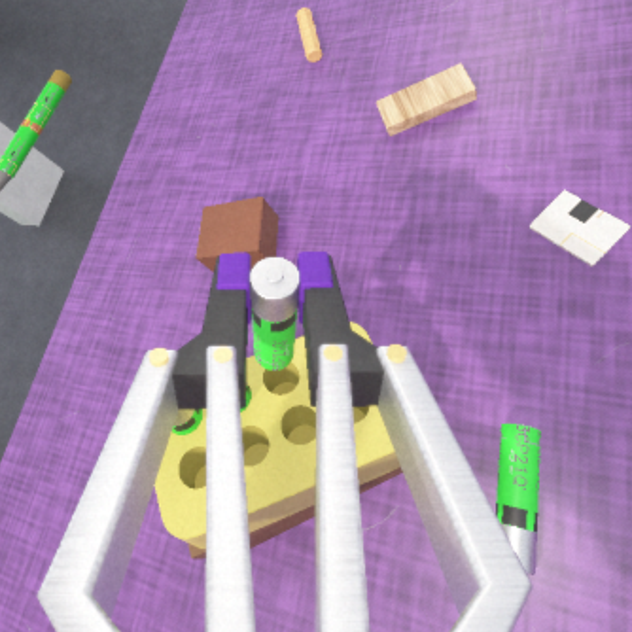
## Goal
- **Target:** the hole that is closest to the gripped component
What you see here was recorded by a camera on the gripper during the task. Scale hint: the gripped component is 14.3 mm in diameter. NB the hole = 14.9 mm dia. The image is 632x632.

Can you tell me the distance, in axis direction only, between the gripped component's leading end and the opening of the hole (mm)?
25.3 mm
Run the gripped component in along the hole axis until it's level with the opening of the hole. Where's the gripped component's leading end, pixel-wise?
(281, 378)
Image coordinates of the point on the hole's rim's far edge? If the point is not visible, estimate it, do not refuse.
(276, 360)
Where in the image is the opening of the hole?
(281, 376)
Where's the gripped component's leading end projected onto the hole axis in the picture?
(273, 350)
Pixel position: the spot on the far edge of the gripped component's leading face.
(269, 335)
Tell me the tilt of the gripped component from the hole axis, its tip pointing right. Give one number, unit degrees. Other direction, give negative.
-7.2
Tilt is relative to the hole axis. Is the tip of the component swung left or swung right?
It's swung left.
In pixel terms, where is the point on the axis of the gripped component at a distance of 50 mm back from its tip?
(274, 276)
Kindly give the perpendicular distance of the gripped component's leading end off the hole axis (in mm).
0.6 mm
